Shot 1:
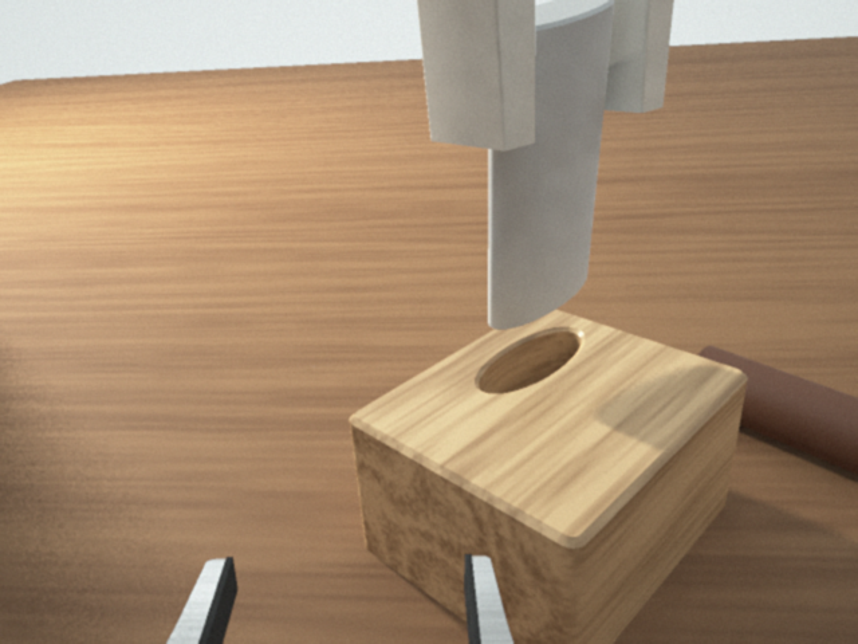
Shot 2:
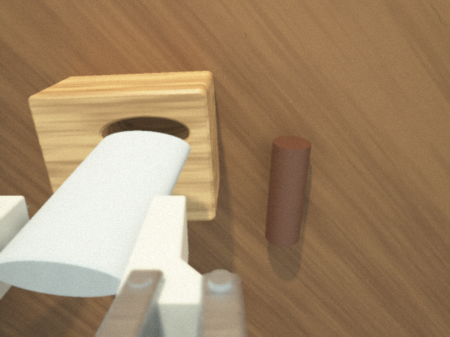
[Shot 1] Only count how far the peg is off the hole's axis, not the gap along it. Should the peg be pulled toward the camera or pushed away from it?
pulled

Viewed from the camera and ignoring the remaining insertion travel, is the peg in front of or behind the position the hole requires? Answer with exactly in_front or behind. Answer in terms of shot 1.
behind

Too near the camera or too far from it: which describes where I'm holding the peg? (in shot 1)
Too far from it.

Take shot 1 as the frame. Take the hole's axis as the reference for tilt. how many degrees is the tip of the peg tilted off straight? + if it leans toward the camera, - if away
-8°

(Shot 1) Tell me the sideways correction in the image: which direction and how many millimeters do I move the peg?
Left, 1.6 mm

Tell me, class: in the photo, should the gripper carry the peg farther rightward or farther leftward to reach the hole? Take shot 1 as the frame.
It should carry it farther leftward.

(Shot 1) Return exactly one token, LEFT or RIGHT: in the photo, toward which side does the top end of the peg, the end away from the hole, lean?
RIGHT

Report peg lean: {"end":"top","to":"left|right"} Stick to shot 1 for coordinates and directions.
{"end":"top","to":"right"}

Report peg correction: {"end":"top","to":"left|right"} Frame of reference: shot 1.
{"end":"top","to":"left"}

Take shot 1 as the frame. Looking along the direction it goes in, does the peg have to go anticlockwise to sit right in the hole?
Yes
